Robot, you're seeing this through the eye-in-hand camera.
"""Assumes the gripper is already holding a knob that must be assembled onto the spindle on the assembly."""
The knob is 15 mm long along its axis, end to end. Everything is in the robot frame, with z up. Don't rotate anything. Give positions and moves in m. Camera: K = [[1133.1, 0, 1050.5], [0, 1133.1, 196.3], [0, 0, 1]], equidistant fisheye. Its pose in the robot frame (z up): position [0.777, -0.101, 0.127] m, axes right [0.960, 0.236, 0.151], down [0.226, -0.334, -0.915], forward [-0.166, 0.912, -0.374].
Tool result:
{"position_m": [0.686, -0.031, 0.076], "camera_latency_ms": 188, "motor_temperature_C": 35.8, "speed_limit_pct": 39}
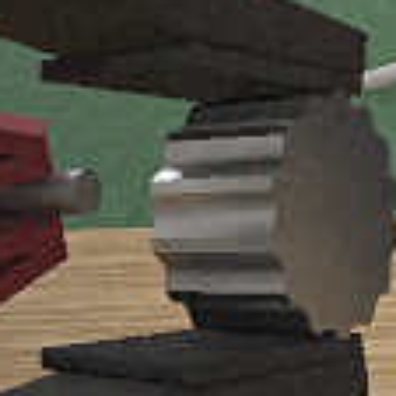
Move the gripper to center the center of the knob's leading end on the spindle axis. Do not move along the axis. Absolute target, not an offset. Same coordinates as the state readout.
[0.685, -0.028, 0.078]
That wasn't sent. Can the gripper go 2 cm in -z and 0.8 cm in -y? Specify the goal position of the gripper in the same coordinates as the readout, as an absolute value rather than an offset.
[0.686, -0.039, 0.056]
